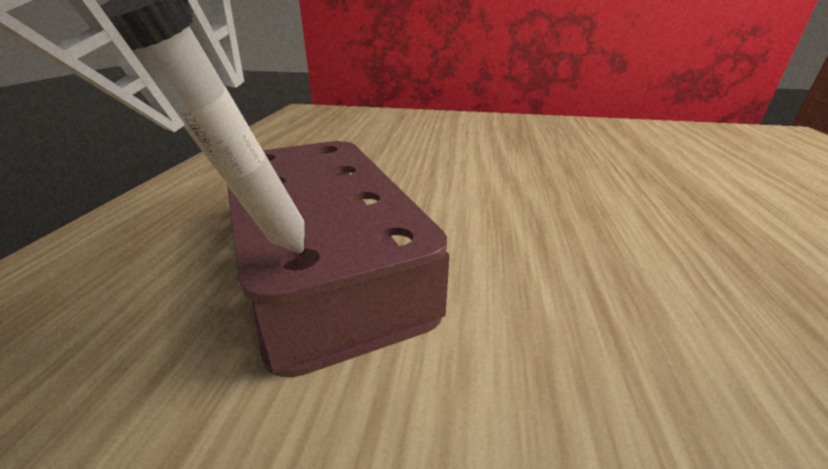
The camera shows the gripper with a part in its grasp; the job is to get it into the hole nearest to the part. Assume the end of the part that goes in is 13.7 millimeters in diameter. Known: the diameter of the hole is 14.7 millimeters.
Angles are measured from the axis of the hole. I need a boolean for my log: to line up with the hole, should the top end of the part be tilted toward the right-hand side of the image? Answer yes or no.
yes
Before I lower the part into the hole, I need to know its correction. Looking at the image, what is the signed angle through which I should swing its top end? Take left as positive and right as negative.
-15.8°
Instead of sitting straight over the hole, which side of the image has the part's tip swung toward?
Right
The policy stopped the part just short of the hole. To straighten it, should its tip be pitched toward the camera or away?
Its tip should be pitched toward the camera.
